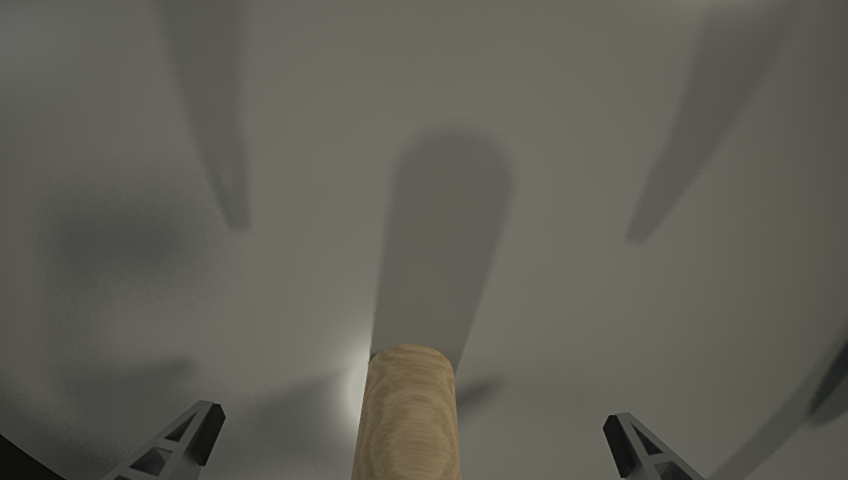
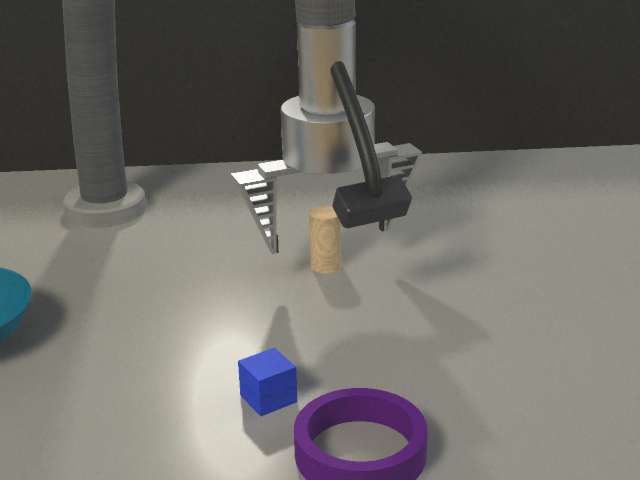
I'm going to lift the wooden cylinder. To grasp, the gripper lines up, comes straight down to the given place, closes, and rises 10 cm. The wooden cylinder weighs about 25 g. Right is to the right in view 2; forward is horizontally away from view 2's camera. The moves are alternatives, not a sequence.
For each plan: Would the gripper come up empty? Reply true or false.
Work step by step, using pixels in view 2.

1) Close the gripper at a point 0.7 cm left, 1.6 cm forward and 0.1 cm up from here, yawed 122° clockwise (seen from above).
Open fingertips: [313, 258] and [332, 210]
Their height above the table: 3.6 cm
Way in: clear.
The fingers overlap it by 2.2 cm from their tips.
Width at the pads: 2.9 cm
Once gripped, the pads press on it head-on.
Weight: about 25 g
Center of mass: [325, 239], 0.3 cm horizontally from the middle of where it's gripped
The pads can hold that.
Answer: false

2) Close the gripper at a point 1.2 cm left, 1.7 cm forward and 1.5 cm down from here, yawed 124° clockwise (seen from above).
Open fingertips: [306, 272] and [328, 223]
Their height above the table: 2.1 cm
Way in: clear.
The fingers overlap it by 3.8 cm from their tips.
Width at the pads: 2.8 cm
Once gripped, the pads press on it about 15° from head-on.
Weight: about 25 g
Center of mass: [325, 239], 0.8 cm horizontally from the middle of where it's gripped
The pads can hold that.
Answer: false

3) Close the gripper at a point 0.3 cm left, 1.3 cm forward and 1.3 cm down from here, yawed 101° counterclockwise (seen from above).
Open fingertips: [298, 227] and [359, 267]
Their height above the table: 2.3 cm
Way in: clear.
The fingers overlap it by 3.6 cm from their tips.
Width at the pads: 2.9 cm
Once gripped, the pads press on it head-on.
Weight: about 25 g
Center of mass: [325, 239], 0.1 cm horizontally from the middle of where it's gripped
The pads can hold that.
Answer: false

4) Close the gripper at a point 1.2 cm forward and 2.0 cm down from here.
Open fingertips: [278, 264] and [379, 243]
Their height above the table: 1.5 cm
Way in: clear.
The fingers overlap it by 4.3 cm from their tips.
Width at the pads: 2.9 cm
Once gripped, the pads press on it about 10° from head-on.
Weight: about 25 g
Center of mass: [325, 239], 0.5 cm horizontally from the middle of where it's gripped
The pads can hold that.
Answer: false

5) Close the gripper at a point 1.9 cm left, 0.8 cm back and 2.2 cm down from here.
Open fingertips: [258, 276] and [361, 254]
Their height above the table: 1.4 cm
Way in: clear.
The fingers overlap it by 4.5 cm from their tips.
They only catch its edge, so the first finger pushes it aside.
Answer: true

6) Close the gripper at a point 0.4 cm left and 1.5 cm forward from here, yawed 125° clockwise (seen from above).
Open fingertips: [313, 259] and [336, 211]
Their height above the table: 3.6 cm
Way in: clear.
The fingers overlap it by 2.3 cm from their tips.
Width at the pads: 2.9 cm
Once gripped, the pads press on it head-on.
Weight: about 25 g
Center of mass: [325, 239], 0.0 cm horizontally from the middle of where it's gripped
The pads can hold that.
Answer: false
